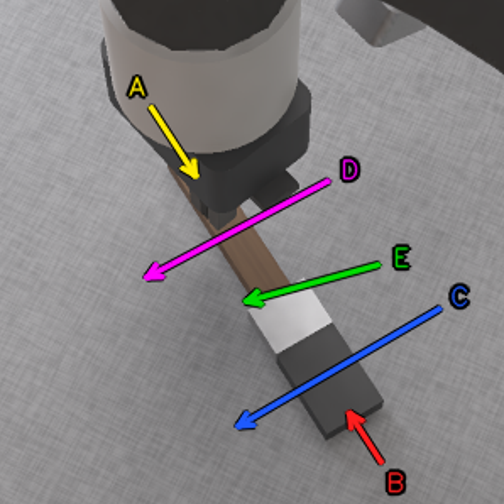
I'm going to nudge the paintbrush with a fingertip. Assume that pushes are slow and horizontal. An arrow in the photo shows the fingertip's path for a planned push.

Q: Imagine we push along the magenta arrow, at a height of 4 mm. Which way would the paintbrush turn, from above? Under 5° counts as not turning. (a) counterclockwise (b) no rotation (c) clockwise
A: a
